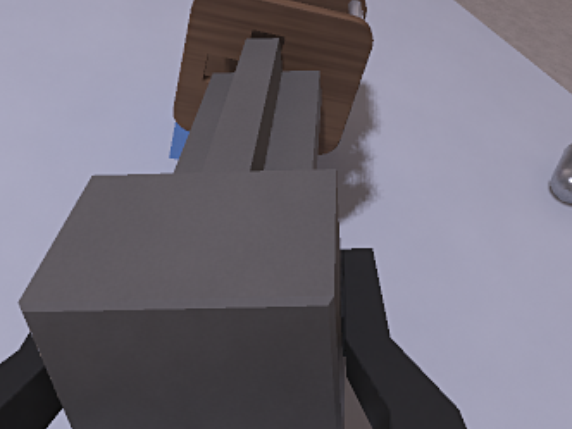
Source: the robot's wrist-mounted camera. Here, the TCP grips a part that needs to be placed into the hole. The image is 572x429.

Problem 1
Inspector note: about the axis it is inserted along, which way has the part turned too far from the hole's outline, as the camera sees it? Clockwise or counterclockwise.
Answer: counterclockwise
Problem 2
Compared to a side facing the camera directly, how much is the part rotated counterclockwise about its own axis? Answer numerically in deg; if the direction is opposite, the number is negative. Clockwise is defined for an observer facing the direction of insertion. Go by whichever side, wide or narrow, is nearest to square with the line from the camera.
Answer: 16
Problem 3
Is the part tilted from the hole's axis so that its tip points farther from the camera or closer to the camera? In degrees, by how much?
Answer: 0 degrees
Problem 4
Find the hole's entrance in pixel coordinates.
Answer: (257, 78)
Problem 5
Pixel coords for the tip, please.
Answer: (267, 85)
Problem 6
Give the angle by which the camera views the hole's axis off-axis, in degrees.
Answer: 33
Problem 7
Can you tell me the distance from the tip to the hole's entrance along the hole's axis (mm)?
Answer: 3.1
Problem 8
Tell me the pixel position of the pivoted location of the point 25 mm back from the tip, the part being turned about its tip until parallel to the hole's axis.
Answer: (262, 131)
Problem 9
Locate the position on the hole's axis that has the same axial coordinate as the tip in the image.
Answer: (257, 83)
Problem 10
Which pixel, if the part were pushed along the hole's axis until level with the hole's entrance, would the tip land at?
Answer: (268, 80)
